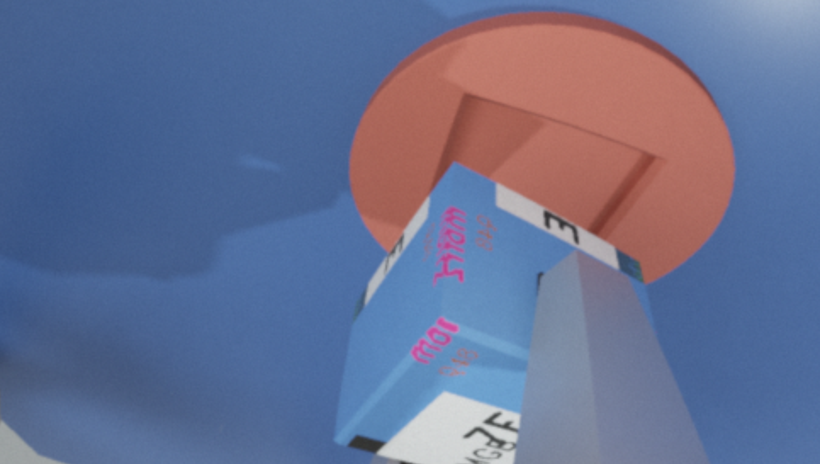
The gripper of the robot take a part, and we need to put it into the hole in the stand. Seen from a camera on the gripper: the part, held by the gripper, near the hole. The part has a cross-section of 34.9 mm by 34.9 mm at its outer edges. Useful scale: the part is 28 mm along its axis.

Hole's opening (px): (531, 197)
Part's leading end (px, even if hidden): (492, 276)
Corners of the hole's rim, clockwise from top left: (469, 101), (657, 163), (575, 269), (423, 233)
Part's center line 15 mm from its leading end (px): (492, 350)
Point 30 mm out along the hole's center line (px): (531, 320)
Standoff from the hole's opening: 25.6 mm
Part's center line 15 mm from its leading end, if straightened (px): (487, 355)
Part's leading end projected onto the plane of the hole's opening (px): (498, 174)

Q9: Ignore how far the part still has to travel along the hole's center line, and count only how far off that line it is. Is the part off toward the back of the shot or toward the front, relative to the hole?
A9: Toward the front

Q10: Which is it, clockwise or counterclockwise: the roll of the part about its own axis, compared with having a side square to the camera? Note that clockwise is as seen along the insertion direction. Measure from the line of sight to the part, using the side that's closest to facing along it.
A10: Clockwise

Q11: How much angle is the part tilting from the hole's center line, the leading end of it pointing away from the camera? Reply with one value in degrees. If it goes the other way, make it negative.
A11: 5.9

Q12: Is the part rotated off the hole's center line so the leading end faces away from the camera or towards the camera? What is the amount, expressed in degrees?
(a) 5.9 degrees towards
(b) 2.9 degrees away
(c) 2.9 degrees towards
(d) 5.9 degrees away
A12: d

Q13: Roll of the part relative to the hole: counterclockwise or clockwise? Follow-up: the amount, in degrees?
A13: 15.2 degrees clockwise

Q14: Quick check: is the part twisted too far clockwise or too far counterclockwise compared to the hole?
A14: clockwise

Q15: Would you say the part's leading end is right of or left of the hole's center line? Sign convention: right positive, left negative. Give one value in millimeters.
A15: -6.9

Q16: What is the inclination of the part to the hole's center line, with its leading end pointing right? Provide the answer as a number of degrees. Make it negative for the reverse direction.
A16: -2.5
